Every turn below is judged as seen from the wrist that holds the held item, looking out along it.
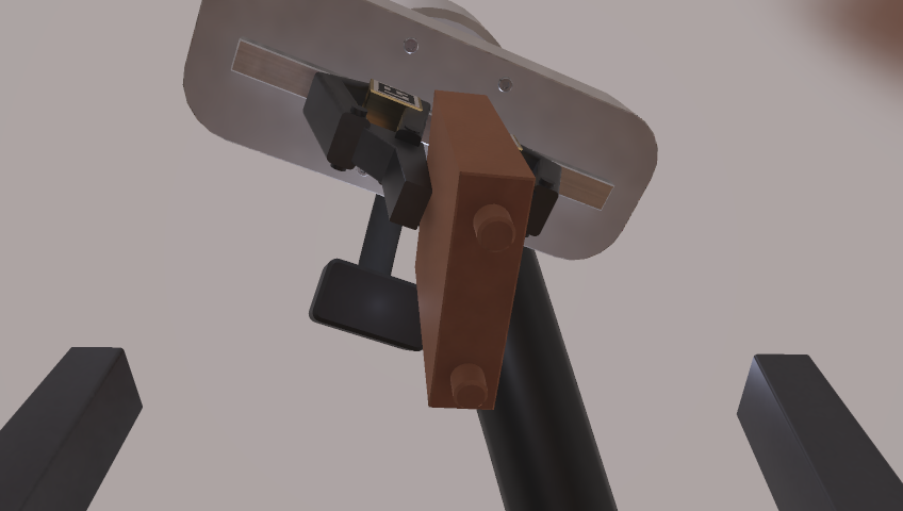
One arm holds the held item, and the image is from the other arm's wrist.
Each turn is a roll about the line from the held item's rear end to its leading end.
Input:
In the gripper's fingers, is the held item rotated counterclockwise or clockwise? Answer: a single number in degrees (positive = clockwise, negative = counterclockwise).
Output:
16
